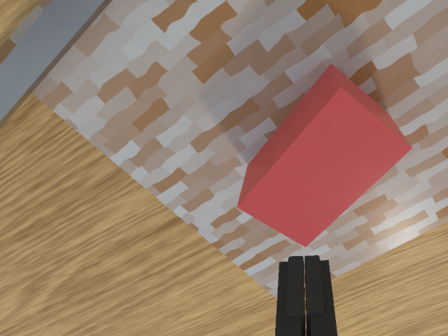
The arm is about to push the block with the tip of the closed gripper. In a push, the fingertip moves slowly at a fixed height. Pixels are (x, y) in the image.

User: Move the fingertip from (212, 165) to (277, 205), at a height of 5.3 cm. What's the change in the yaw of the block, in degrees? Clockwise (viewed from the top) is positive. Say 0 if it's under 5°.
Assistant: -26
